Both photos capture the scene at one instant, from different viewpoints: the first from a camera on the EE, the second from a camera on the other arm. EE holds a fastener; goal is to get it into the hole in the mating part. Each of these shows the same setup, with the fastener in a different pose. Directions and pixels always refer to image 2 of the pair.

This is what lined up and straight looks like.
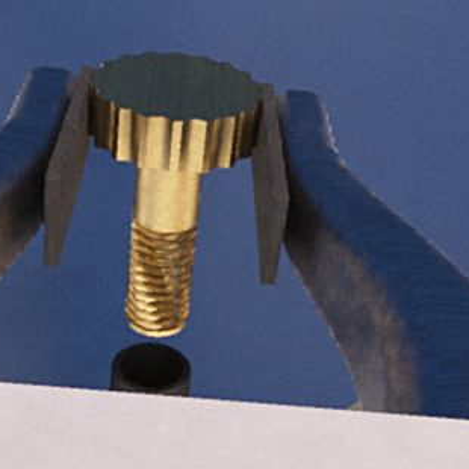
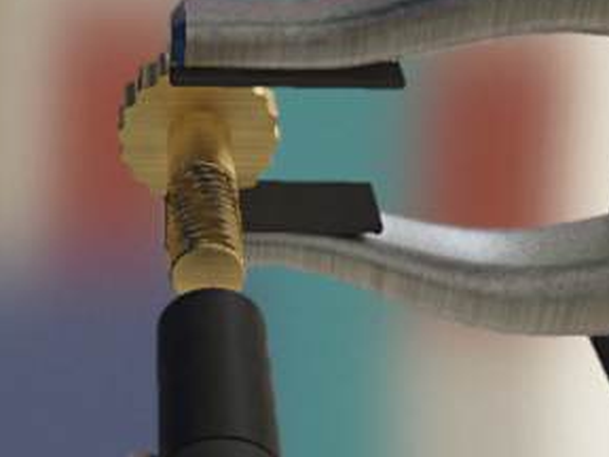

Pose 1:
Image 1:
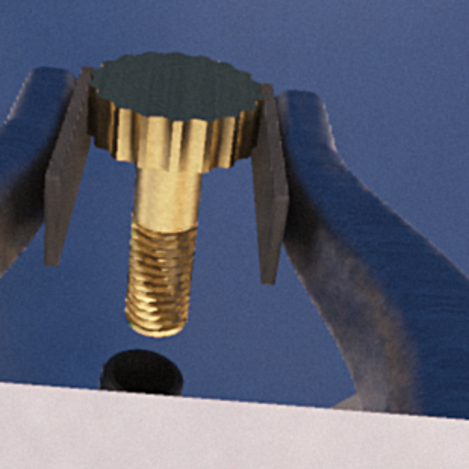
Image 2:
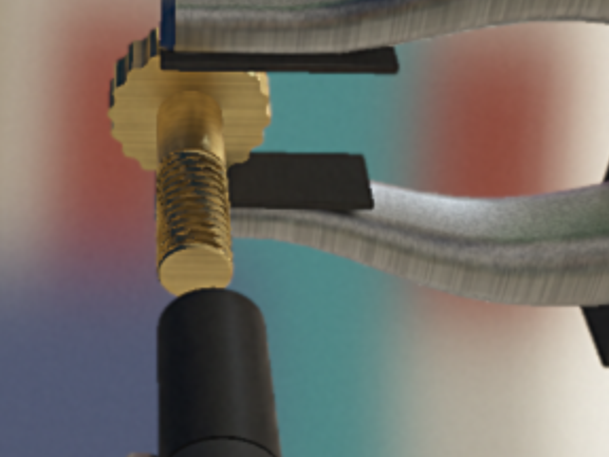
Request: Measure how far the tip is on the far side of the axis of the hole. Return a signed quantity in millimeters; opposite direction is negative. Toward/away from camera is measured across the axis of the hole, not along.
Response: 0

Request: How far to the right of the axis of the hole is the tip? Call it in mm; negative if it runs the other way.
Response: -2
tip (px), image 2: [194, 273]
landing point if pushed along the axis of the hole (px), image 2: [197, 326]
